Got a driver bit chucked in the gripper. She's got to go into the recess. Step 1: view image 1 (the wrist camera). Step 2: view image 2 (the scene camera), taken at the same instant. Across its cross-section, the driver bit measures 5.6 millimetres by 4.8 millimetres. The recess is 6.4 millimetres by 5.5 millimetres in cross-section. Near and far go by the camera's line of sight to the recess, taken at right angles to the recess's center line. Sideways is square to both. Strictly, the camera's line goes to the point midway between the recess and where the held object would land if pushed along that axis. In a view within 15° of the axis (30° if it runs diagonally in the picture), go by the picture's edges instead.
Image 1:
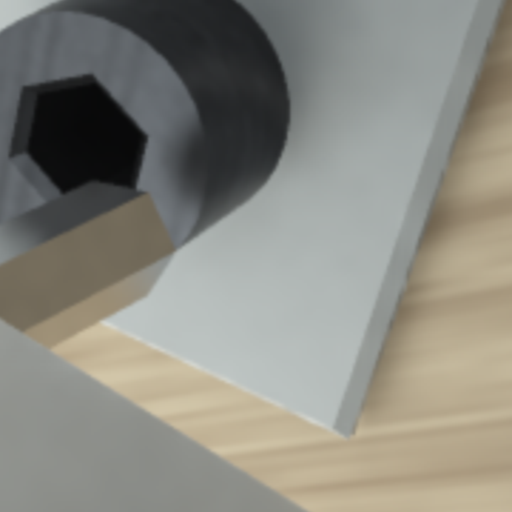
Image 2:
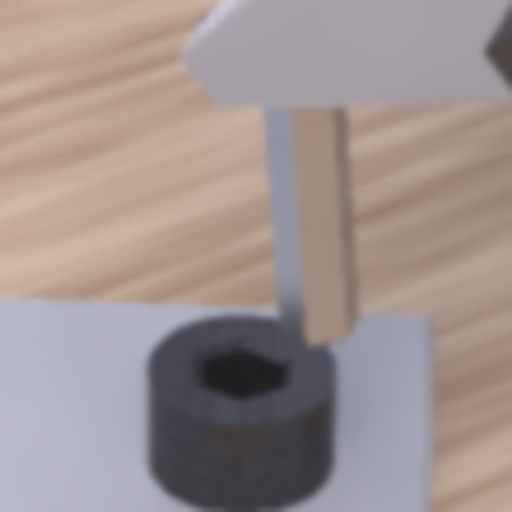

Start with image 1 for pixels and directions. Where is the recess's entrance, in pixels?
(75, 147)
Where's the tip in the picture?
(124, 236)
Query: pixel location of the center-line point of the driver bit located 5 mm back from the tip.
(54, 271)
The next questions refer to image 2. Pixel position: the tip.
(319, 327)
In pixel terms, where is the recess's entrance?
(242, 368)
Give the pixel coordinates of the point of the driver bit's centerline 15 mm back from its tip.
(307, 137)
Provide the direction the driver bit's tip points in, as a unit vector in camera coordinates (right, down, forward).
[0.05, 0.85, 0.52]
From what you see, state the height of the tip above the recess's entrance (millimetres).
4.2 mm
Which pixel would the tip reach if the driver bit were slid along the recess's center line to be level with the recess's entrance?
(318, 378)
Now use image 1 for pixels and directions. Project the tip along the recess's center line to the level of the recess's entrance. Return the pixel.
(173, 203)
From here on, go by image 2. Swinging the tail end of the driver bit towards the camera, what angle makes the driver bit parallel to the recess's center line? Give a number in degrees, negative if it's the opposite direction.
+1.3
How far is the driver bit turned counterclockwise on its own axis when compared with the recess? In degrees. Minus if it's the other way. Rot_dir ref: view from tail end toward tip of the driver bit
-16.2
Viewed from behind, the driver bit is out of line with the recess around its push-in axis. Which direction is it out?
Clockwise
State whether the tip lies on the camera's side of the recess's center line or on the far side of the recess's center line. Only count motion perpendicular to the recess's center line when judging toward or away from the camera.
Camera's side
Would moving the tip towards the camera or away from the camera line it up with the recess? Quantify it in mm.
Away, 0.9 mm
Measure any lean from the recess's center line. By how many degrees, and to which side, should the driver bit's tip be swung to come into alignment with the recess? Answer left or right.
4.7 degrees, left
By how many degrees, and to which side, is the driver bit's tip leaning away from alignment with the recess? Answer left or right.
4.7 degrees, right
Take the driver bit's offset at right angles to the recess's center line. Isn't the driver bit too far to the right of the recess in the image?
Yes
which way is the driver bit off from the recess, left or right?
right
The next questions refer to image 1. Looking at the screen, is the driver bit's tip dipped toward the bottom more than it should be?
Yes
